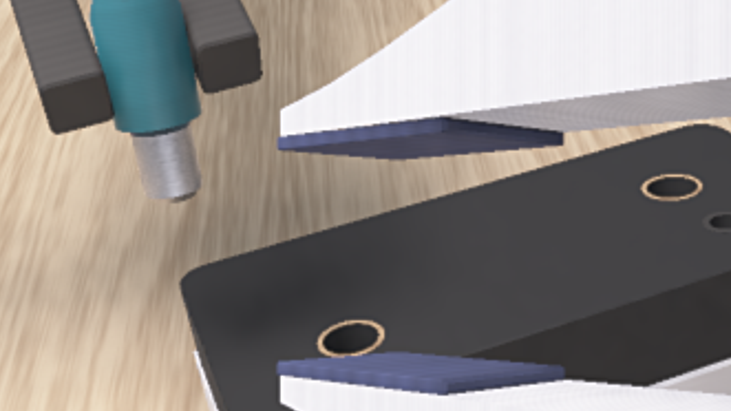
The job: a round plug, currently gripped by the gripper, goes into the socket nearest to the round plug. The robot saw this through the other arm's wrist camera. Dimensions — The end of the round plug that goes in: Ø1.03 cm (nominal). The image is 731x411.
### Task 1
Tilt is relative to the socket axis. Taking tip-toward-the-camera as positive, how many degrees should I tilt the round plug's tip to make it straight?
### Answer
-6 degrees

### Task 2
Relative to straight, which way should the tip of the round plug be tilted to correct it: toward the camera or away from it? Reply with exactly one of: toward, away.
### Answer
away

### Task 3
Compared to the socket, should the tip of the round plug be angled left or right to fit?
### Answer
Right.

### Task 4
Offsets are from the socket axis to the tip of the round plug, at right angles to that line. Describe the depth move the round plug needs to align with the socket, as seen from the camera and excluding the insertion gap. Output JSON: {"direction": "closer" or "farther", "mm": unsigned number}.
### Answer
{"direction": "closer", "mm": 6.6}

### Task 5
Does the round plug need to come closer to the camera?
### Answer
Yes.

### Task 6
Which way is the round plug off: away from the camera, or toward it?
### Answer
away

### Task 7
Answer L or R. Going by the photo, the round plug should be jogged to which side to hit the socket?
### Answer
R
